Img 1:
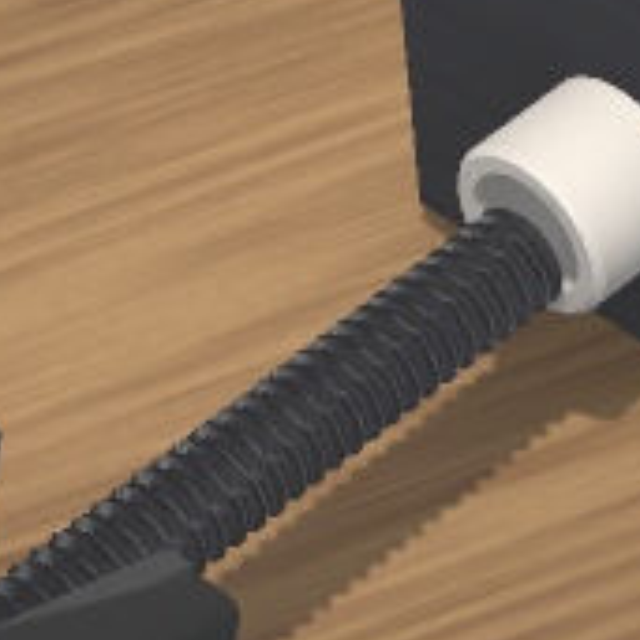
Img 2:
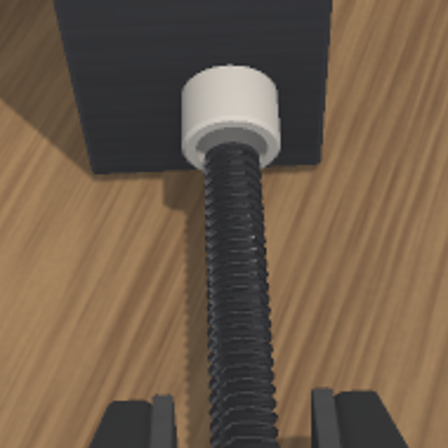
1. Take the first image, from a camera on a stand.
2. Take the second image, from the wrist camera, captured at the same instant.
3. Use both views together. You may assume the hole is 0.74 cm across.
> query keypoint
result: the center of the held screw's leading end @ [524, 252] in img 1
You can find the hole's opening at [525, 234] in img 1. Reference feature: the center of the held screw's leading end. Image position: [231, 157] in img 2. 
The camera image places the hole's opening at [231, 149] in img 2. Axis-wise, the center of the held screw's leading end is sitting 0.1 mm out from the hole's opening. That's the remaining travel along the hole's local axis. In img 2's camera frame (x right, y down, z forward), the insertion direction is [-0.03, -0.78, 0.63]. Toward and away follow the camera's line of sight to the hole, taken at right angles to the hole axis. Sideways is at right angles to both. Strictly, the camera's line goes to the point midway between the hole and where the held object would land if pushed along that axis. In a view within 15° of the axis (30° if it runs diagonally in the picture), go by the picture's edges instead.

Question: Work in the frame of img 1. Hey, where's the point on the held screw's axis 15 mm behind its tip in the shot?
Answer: [306, 419]

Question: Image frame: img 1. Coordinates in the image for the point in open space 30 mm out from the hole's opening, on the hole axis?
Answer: [69, 580]

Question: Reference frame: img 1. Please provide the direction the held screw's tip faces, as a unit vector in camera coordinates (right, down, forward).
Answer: [0.59, -0.46, 0.66]

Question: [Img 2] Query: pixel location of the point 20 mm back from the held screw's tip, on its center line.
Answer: [239, 333]

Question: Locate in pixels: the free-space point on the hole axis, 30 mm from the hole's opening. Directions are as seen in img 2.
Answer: [244, 434]

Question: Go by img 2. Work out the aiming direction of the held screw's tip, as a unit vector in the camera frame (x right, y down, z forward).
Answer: [-0.03, -0.78, 0.63]

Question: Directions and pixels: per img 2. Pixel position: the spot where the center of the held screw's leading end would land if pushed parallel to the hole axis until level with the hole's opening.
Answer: [231, 156]

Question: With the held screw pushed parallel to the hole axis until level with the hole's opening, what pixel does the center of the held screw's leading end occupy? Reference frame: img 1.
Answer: [526, 251]

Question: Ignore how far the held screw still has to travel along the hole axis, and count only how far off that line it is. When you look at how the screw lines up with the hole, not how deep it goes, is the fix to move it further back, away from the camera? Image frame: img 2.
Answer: No

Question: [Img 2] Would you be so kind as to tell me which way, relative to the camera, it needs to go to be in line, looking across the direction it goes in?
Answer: Toward the camera
